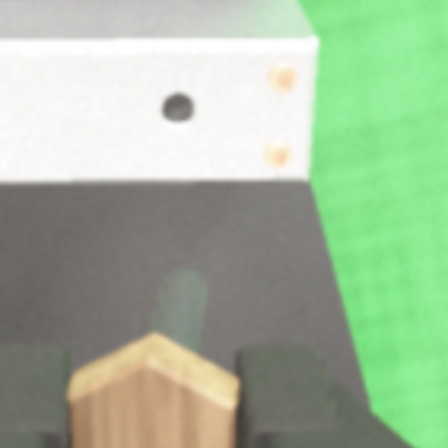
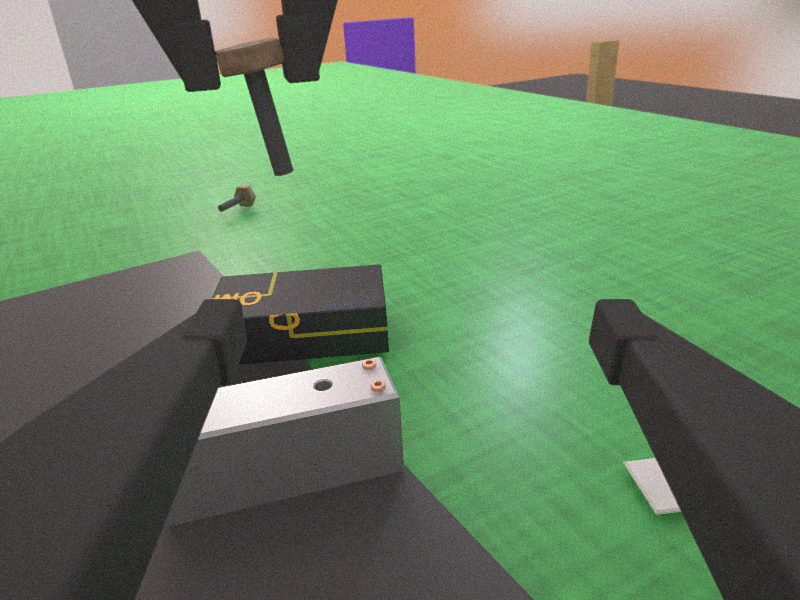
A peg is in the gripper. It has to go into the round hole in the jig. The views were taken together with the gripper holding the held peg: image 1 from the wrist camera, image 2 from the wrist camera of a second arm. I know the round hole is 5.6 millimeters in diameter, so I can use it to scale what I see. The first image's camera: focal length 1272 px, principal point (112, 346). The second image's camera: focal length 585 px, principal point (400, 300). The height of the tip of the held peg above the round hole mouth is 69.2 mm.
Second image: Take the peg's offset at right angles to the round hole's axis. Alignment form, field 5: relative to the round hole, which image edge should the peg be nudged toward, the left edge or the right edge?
Right edge

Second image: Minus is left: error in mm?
-3 mm

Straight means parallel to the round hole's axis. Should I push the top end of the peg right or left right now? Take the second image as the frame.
Right

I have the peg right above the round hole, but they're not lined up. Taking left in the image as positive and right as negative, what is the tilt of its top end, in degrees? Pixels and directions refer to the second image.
8°

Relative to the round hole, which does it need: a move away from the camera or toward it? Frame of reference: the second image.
toward
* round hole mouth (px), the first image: (178, 110)
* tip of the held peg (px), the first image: (183, 290)
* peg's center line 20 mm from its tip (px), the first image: (164, 378)
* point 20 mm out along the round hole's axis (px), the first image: (184, 153)
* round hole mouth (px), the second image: (323, 384)
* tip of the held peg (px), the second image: (284, 172)
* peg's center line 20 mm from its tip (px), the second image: (261, 96)
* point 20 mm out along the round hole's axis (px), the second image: (315, 331)
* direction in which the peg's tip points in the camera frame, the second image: [0.19, 0.85, 0.49]
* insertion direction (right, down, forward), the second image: [0.05, 0.88, 0.47]
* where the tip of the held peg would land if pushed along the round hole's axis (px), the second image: (314, 383)
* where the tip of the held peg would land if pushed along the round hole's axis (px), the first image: (162, 98)

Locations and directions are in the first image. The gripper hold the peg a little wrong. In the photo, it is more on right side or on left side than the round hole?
Left side

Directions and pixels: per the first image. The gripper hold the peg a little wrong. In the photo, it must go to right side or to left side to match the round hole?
Right side
